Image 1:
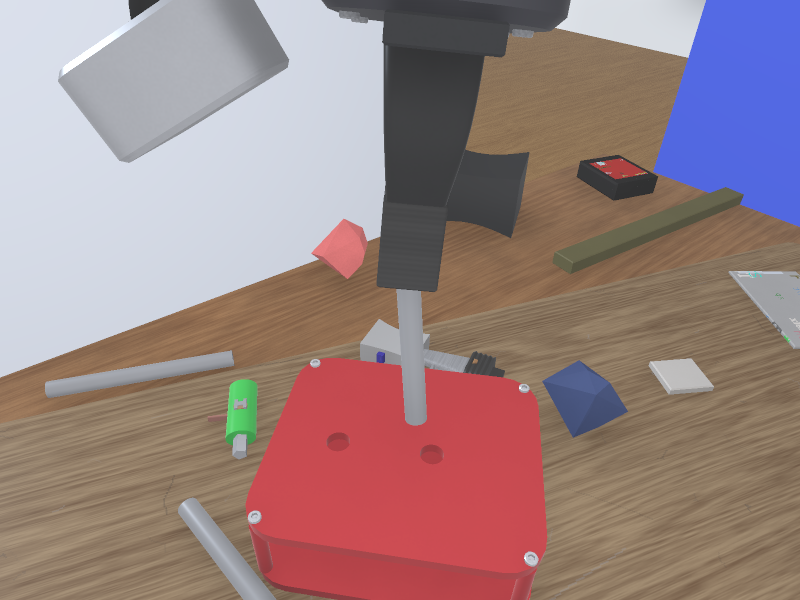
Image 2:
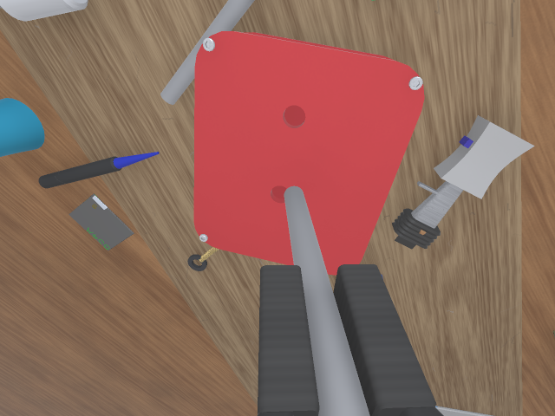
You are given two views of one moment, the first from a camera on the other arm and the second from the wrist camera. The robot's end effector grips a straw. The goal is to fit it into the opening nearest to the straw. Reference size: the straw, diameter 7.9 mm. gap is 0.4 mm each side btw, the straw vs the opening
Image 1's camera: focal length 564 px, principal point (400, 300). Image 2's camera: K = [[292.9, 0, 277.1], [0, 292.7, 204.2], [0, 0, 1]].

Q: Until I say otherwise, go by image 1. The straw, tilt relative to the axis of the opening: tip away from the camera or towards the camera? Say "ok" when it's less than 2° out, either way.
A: Towards
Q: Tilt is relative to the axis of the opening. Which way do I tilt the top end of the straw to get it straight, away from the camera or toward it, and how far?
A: Toward the camera, 11.2 degrees
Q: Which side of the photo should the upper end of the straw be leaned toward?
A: The right.
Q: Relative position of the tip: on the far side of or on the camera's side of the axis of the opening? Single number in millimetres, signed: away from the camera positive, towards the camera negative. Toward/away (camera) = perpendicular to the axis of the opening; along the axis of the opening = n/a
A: 6.7
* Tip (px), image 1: (416, 418)
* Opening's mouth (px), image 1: (431, 454)
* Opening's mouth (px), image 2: (280, 194)
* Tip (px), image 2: (293, 195)
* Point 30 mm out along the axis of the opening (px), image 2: (266, 233)
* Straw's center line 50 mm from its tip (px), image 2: (311, 275)
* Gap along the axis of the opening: 10.8 mm
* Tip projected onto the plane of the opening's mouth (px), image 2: (296, 183)
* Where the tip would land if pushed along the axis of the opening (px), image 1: (414, 438)
